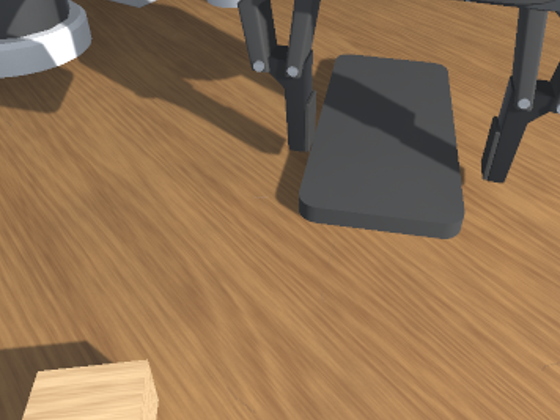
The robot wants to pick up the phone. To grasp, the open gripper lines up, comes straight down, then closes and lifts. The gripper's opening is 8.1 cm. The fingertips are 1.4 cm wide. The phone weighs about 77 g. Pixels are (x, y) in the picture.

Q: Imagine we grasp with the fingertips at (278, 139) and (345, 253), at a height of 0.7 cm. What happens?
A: It slips out as the fingers close.
